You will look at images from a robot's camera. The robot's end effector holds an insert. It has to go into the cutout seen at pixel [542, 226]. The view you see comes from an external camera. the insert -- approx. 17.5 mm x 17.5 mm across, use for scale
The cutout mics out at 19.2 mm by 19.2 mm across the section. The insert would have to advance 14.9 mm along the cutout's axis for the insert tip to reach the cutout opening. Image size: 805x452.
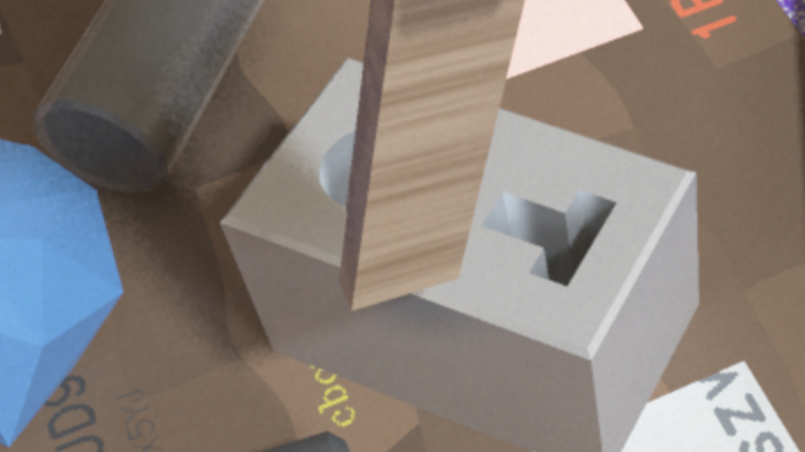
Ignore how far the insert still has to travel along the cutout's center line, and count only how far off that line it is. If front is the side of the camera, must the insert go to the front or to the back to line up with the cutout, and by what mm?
To the back, 9 mm.
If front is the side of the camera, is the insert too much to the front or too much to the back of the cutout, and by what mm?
Too much to the front, 9 mm.
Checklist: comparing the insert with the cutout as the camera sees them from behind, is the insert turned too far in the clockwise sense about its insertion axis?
Yes
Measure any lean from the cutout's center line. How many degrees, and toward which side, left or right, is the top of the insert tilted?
14 degrees, right
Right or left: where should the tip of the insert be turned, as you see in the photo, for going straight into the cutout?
right
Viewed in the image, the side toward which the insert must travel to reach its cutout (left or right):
Right
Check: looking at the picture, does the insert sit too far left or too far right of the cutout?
Too far left
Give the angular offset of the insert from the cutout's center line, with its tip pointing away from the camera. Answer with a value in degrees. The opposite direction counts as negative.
7
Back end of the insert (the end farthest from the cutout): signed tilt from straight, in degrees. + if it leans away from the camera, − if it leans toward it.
-7°
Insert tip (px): (385, 248)
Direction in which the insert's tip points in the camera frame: [-0.24, 0.55, 0.80]
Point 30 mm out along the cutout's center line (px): (524, 109)
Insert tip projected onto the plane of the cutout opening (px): (400, 301)
